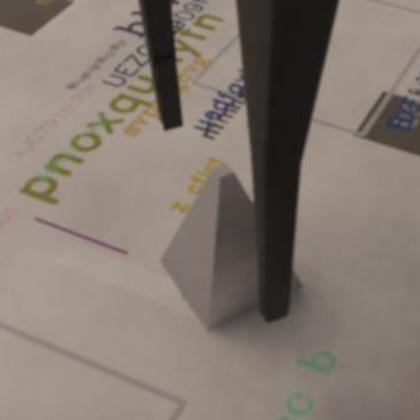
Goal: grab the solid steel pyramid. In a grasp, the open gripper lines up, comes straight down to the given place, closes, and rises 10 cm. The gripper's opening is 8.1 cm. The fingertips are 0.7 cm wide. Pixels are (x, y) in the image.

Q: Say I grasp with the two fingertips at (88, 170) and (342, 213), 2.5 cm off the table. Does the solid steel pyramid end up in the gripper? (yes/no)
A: no
